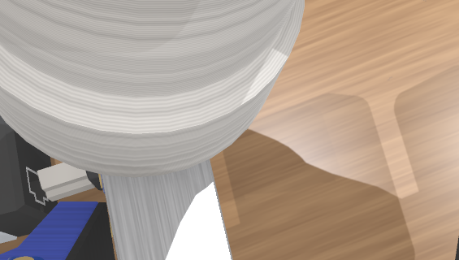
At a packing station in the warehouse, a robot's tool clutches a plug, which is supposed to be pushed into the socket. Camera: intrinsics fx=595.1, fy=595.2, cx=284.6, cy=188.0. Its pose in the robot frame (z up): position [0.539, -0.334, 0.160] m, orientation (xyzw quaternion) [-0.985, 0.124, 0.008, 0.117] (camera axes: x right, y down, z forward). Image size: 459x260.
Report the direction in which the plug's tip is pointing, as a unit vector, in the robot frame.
[-0.99, -0.11, 0.11]

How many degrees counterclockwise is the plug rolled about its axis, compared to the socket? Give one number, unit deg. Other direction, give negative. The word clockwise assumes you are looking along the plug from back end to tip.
1.0

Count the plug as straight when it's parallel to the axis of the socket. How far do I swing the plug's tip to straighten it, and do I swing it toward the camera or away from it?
8.3°, away from the camera

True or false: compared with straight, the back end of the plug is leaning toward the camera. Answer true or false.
false

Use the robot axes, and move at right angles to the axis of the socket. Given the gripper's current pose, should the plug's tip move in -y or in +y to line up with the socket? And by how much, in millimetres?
+y, 1 mm

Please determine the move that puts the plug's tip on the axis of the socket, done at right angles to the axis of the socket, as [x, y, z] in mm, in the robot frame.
[0.0, 0.6, 0.5]
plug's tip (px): x=44, y=184
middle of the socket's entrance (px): x=37, y=184
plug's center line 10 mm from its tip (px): x=74, y=175
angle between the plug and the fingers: 79.6°
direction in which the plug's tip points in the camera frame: [-0.94, 0.32, -0.15]
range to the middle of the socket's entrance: 21.3 cm
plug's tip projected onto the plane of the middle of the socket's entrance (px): x=38, y=186
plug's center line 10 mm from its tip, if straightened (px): x=74, y=177
